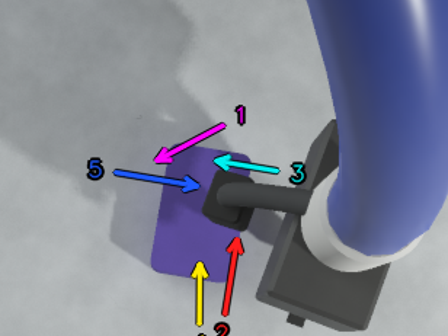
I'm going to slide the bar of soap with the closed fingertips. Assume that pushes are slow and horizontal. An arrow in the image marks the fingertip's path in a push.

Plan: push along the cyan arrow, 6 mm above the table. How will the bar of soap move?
It slides, and turns counterclockwise by about 30° (seen from above).
